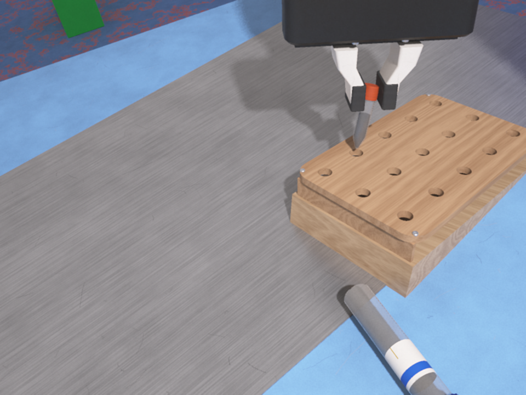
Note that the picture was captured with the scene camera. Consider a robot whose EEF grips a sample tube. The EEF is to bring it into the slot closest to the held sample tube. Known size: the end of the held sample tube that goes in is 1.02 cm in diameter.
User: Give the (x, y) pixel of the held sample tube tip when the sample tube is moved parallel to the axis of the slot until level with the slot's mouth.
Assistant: [356, 153]
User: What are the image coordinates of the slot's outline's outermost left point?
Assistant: [349, 152]
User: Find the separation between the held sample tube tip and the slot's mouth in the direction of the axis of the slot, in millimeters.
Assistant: 4.7 mm
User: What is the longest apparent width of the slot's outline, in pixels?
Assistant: 14 px
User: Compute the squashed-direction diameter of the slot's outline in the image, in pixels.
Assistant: 8 px
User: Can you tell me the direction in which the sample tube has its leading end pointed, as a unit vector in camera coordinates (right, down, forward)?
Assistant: [-0.16, 0.91, 0.39]
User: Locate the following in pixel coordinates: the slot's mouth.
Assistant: [356, 152]
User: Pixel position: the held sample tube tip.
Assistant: [356, 148]
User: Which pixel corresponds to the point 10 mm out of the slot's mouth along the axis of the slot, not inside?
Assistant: [357, 141]
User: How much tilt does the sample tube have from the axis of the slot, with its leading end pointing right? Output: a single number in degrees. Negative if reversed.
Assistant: -9
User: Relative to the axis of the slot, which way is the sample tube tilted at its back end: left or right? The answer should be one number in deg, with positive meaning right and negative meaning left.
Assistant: 9
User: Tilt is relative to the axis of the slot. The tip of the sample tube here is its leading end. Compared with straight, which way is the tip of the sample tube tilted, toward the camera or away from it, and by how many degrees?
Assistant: Toward the camera, 17°
